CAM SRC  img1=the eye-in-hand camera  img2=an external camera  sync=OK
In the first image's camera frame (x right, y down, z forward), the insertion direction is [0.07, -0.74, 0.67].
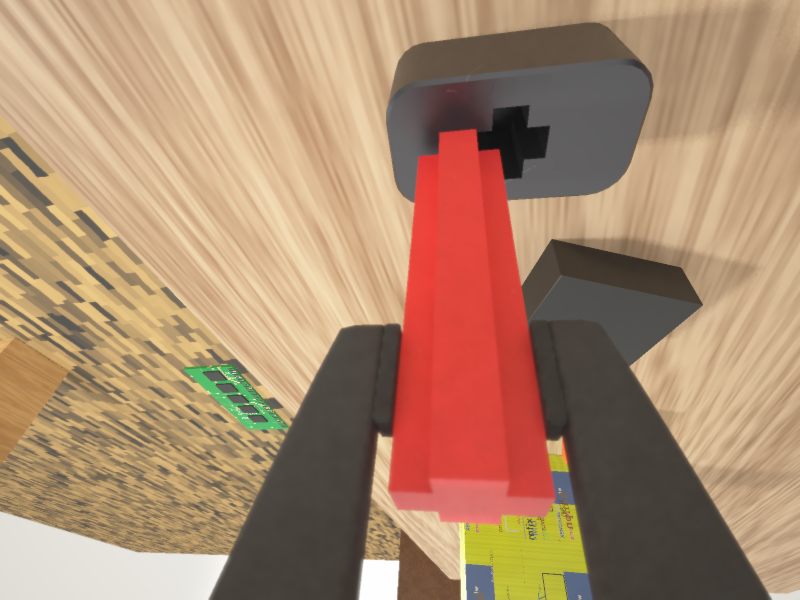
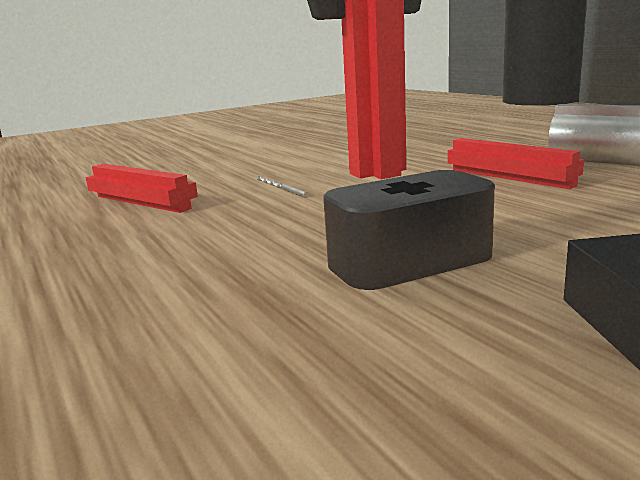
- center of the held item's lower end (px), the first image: (458, 168)
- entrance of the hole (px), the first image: (508, 145)
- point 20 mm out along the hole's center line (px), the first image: (519, 192)
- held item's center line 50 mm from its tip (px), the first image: (464, 347)
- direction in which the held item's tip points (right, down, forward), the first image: [0.08, -0.76, 0.65]
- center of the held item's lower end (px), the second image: (378, 171)
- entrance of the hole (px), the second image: (407, 187)
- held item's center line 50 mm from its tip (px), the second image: (372, 15)
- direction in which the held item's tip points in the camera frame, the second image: [0.06, 0.93, 0.36]
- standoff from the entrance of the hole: 7.7 mm
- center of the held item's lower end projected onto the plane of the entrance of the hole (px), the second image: (378, 193)
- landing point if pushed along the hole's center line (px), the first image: (457, 152)
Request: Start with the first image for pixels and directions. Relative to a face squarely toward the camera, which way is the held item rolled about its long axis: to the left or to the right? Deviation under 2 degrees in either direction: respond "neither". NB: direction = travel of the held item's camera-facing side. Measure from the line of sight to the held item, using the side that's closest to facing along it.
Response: neither
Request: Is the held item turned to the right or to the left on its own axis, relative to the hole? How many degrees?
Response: left, 1 degree
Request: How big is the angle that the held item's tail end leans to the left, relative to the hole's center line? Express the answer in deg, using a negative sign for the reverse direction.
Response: 1
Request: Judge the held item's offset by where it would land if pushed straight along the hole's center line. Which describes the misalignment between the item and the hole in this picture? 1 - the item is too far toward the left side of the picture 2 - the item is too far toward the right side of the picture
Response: 1
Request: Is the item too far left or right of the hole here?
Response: left
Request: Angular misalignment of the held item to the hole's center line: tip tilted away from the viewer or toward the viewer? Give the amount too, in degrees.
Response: toward, 1 degree
